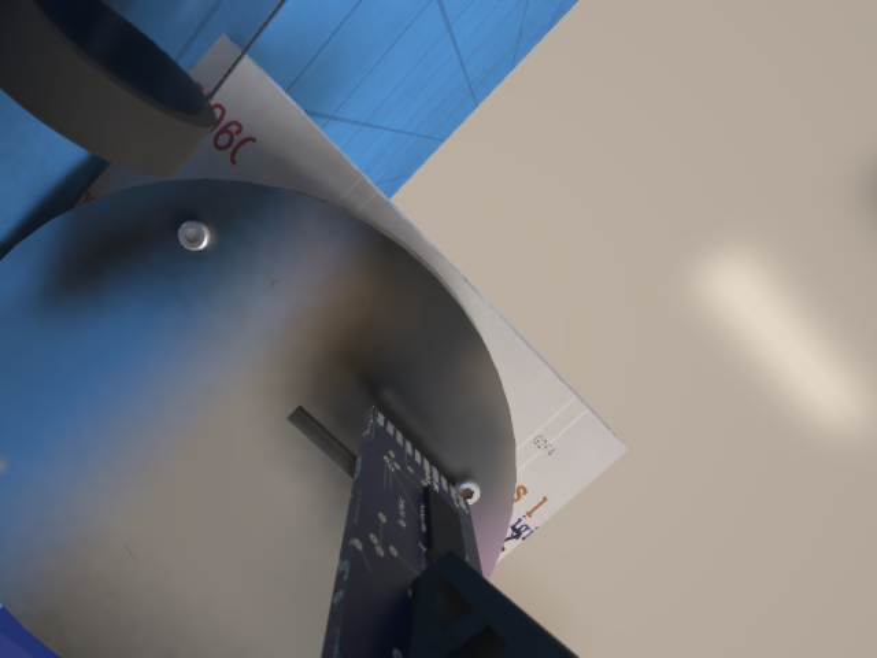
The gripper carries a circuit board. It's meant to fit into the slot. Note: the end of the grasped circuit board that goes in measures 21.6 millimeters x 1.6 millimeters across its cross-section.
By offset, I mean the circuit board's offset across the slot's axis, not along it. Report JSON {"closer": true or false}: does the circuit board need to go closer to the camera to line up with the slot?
{"closer": false}
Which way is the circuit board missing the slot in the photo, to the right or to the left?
It's missing it to the right.
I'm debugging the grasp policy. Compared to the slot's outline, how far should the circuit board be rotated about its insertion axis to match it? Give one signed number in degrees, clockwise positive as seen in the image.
-4°
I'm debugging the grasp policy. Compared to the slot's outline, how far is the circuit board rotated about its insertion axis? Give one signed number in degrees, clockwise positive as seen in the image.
4°
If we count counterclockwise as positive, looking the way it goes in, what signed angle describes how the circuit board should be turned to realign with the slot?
4°
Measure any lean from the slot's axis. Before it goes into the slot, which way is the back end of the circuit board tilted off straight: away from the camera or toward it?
The back end is tilted 2° away from the camera.
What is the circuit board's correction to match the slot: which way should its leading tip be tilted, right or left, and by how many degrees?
Right, 3 degrees
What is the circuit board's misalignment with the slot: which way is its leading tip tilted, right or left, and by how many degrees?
Left, 3 degrees
